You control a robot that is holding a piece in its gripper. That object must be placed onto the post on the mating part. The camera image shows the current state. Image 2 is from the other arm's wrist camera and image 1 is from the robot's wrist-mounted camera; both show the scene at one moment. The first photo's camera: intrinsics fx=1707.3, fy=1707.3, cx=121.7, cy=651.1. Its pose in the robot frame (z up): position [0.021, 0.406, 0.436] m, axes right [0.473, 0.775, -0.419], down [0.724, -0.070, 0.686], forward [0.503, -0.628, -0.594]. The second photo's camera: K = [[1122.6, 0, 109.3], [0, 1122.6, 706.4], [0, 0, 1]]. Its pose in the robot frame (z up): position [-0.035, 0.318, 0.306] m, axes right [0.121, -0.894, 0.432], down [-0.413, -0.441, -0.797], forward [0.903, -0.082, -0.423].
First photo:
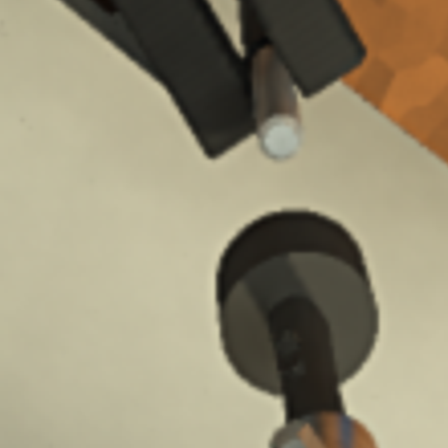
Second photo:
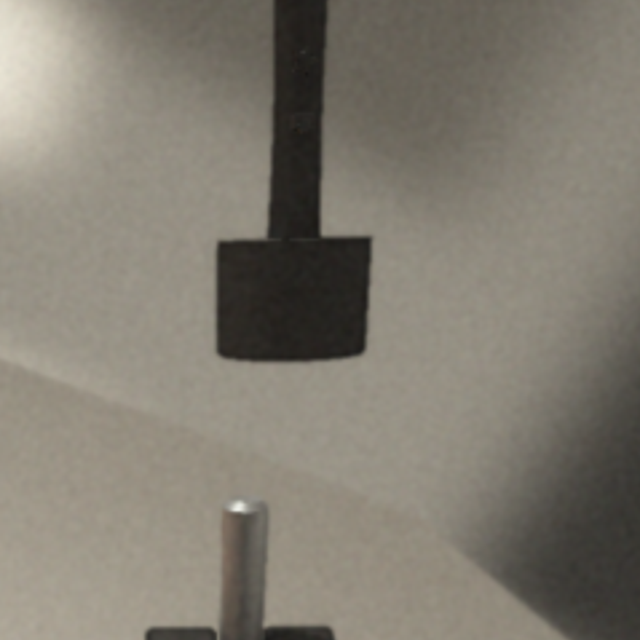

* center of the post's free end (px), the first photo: [281, 140]
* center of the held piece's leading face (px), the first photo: [290, 280]
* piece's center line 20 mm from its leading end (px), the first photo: [306, 364]
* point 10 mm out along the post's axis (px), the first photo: [285, 173]
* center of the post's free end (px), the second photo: [246, 498]
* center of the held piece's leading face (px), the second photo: [290, 354]
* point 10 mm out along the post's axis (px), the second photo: [249, 402]
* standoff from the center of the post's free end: 14 mm
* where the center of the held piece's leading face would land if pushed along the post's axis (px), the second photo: [283, 478]
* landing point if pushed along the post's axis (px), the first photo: [284, 232]
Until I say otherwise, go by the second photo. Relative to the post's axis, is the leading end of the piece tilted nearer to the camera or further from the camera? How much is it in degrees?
nearer, 1°
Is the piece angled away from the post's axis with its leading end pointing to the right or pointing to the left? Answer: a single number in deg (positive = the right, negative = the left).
1
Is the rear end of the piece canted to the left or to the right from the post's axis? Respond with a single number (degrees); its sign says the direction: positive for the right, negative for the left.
-1
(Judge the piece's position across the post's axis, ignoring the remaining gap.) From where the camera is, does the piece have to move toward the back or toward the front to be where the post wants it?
front
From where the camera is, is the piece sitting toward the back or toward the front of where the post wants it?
back
